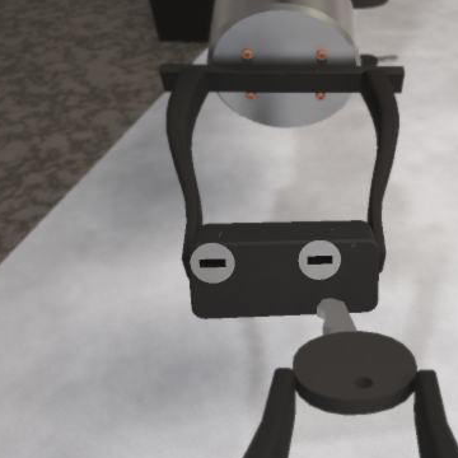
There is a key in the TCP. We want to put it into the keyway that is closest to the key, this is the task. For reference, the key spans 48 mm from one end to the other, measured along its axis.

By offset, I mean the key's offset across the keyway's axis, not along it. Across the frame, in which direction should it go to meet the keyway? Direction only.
left
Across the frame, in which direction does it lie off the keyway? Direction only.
right
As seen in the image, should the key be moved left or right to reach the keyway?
Left
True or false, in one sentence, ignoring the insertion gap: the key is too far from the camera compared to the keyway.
True, it is too far from the camera.
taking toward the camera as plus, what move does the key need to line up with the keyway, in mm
+1 mm
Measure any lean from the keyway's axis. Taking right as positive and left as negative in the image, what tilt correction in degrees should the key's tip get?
7°
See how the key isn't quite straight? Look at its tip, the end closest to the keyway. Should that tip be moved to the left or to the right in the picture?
Right
